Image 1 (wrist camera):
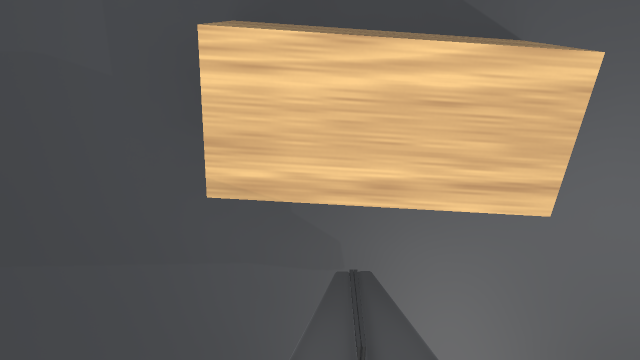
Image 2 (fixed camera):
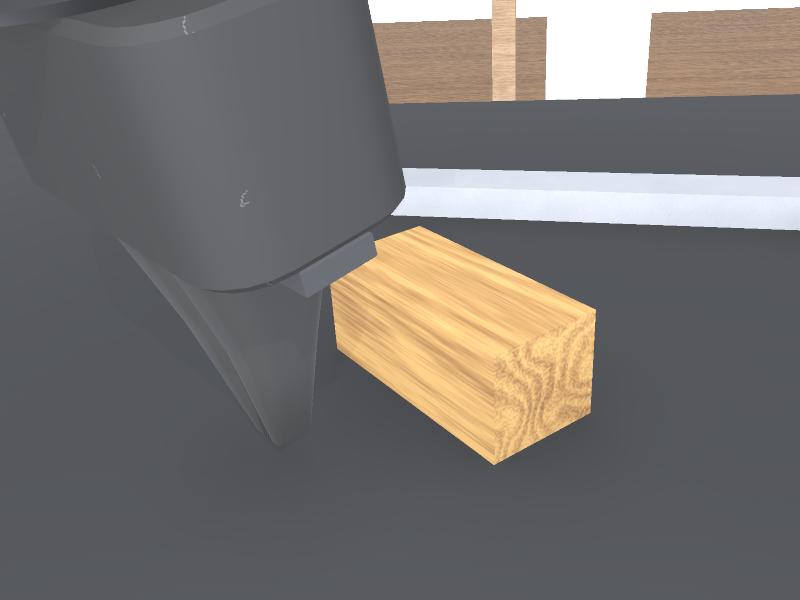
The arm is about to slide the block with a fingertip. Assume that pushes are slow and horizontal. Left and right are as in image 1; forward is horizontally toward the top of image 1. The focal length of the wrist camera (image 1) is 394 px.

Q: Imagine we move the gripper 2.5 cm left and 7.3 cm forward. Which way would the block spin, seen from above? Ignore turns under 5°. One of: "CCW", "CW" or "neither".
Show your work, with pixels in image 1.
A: The push goes from (352, 281) to (267, 59).
In image 1, it goes mostly up.
The center of mass is at (379, 111). Projected to the push's height, it's at (375, 104).
The push's line passes left of the center of mass.
Pushing up, left of the center of mass, turns it clockwise.
Answer: CW
